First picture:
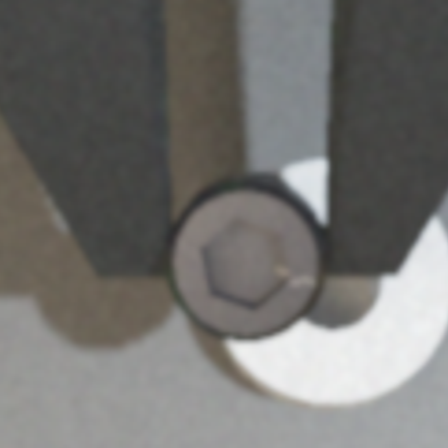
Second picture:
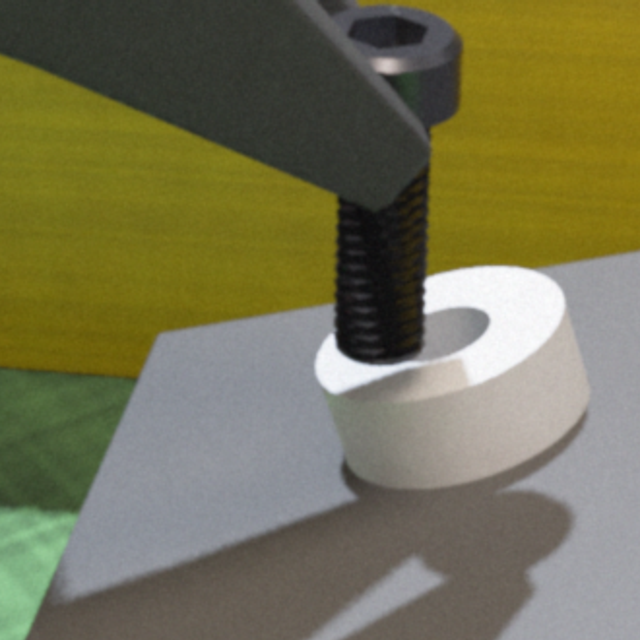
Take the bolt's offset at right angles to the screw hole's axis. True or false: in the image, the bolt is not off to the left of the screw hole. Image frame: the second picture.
False

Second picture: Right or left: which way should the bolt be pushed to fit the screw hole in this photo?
It should be pushed to the right.

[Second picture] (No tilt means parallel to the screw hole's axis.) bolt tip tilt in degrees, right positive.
-17.7

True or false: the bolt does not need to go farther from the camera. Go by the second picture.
False
